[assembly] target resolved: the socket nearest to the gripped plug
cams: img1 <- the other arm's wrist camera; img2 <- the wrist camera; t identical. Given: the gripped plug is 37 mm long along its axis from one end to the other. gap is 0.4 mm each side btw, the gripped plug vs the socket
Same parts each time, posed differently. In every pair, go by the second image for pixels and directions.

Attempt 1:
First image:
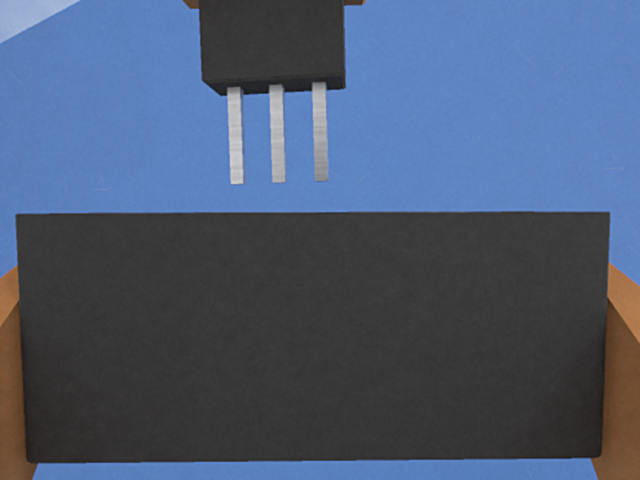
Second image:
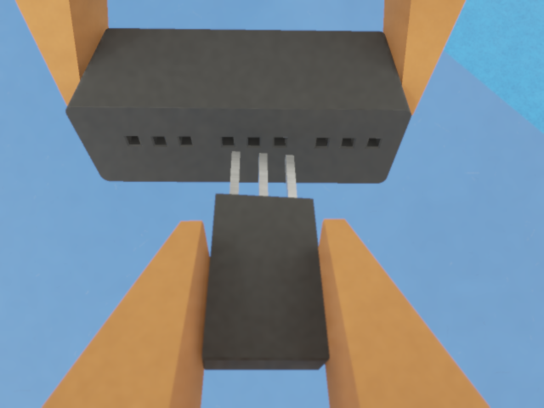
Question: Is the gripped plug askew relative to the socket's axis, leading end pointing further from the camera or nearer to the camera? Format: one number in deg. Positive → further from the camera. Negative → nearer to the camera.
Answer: -1
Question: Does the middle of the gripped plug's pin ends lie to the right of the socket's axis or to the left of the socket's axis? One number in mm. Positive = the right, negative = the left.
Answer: +2
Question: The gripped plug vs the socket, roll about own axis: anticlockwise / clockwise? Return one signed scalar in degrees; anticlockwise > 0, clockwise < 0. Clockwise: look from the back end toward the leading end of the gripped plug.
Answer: -6
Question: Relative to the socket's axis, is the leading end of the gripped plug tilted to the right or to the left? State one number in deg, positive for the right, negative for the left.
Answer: -1
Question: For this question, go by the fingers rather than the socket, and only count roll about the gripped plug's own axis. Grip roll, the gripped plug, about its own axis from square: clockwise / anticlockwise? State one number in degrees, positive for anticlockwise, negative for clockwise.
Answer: -6

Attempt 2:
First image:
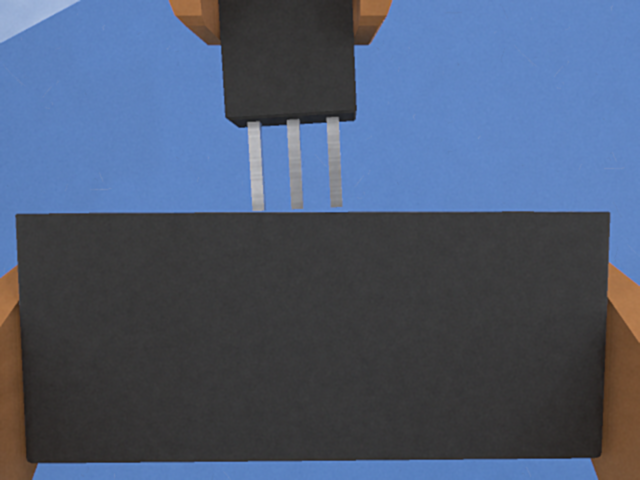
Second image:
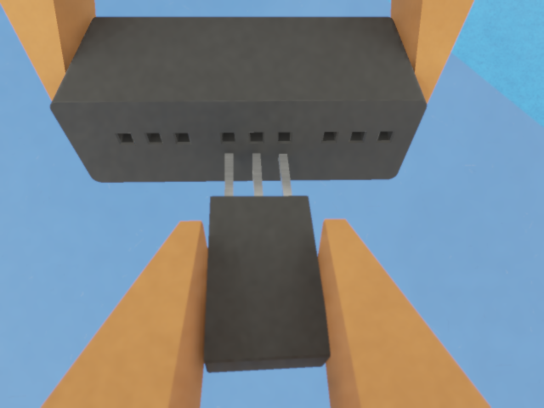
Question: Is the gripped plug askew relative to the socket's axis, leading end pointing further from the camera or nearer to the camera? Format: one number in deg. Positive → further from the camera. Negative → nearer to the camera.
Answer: 0
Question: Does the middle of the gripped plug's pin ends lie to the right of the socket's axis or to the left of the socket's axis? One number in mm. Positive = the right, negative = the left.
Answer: 0
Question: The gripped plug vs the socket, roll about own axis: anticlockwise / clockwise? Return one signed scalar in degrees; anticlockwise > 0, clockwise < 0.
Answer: -4
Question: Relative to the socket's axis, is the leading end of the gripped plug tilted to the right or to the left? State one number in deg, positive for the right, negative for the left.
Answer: -3
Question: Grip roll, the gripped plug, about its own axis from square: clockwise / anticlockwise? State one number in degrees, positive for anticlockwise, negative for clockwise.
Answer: -4
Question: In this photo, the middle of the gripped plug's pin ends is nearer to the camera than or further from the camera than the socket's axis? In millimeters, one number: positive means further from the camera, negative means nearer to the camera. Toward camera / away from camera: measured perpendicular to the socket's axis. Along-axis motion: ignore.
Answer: +4

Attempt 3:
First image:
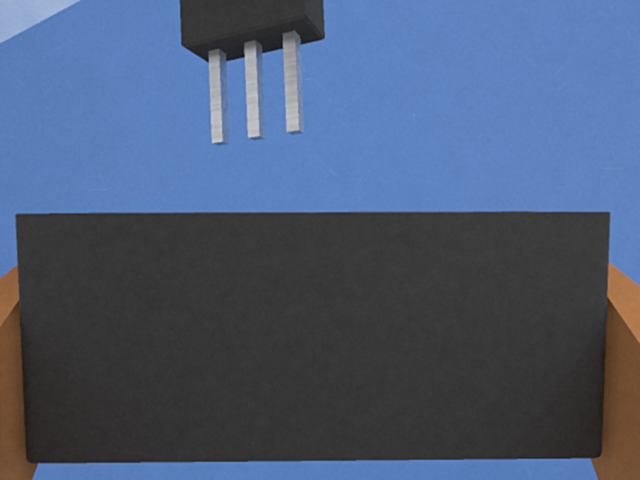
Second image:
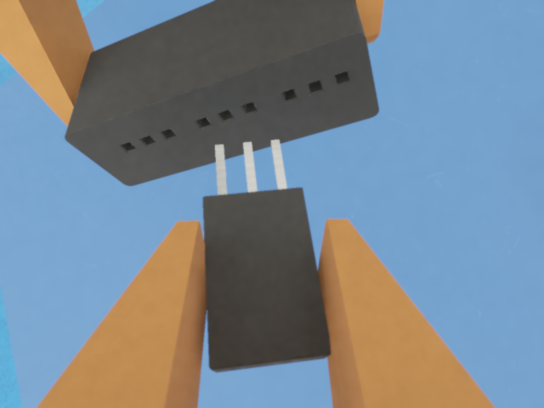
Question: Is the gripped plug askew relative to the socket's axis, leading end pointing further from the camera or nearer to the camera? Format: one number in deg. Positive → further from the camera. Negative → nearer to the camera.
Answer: -4
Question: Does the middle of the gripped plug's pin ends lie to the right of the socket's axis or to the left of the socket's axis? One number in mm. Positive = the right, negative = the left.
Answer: +4
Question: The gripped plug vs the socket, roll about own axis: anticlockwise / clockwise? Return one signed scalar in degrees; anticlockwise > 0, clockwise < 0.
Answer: -22
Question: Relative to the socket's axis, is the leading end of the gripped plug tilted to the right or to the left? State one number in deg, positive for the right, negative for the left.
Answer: -4
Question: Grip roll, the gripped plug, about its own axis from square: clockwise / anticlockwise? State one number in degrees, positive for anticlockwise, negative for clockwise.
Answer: 0
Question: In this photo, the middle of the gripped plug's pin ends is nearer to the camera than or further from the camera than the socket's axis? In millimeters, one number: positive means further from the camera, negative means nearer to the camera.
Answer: -2
